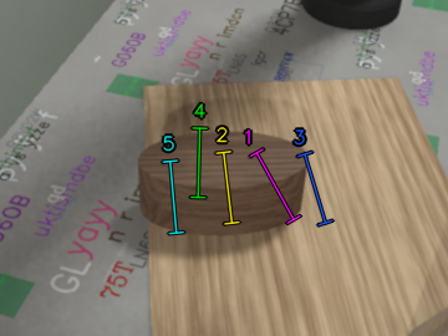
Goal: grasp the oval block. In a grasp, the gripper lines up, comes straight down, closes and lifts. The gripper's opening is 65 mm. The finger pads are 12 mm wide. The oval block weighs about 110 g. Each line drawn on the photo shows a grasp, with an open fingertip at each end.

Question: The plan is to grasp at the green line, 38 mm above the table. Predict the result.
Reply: It's held firmly, and lifts cleanly.
